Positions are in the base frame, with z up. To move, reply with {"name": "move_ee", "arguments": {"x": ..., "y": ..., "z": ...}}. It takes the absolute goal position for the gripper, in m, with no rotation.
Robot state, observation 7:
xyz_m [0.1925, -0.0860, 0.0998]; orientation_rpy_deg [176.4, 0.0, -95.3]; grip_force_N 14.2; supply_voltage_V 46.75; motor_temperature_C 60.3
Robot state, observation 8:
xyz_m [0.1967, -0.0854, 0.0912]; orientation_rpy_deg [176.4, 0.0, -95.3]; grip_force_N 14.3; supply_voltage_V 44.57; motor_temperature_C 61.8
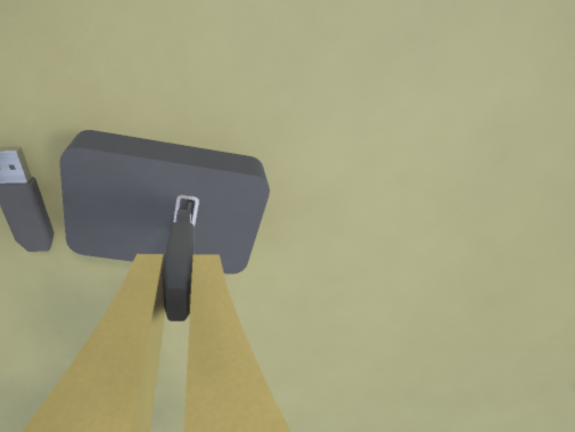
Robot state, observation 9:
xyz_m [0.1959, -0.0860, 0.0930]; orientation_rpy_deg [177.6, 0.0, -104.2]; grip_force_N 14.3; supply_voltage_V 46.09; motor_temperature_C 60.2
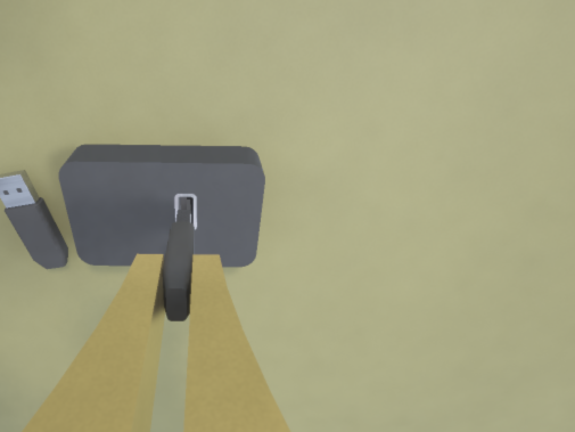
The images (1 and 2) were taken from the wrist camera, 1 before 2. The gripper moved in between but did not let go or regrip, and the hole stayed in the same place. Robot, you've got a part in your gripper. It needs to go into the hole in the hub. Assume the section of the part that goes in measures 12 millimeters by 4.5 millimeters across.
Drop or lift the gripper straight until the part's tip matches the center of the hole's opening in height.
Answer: {"name": "move_ee", "arguments": {"x": 0.1959, "y": -0.0860, "z": 0.0837}}
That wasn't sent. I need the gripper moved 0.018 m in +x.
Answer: {"name": "move_ee", "arguments": {"x": 0.2139, "y": -0.0860, "z": 0.0930}}
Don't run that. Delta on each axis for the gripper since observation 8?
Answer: [-0.0008, -0.0006, 0.0018]
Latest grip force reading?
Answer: 14.3 N
